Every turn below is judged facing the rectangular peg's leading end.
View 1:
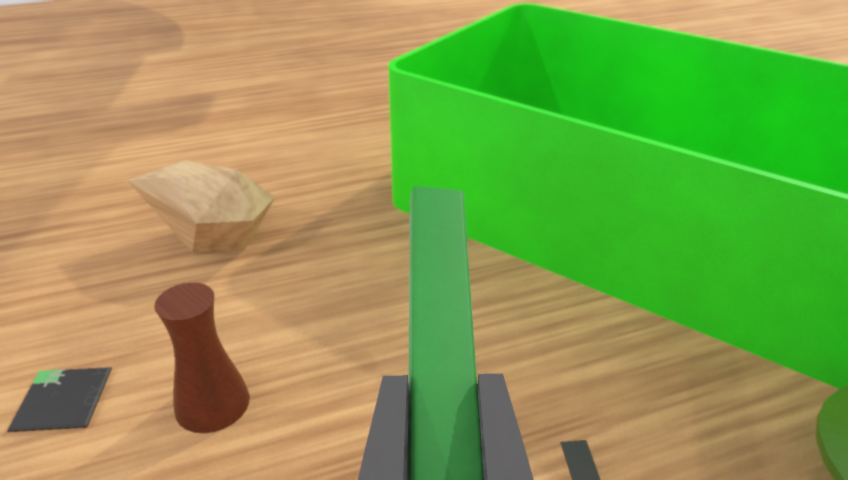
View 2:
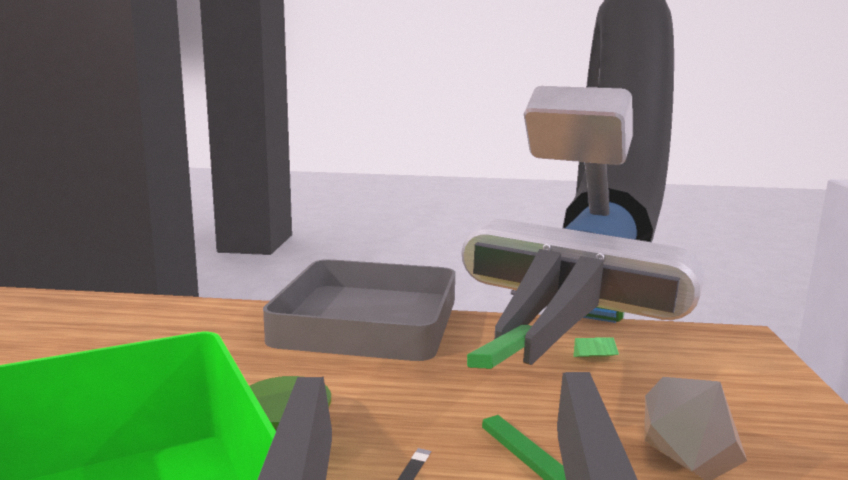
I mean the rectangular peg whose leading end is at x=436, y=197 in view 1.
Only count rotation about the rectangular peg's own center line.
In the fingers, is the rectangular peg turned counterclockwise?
Yes
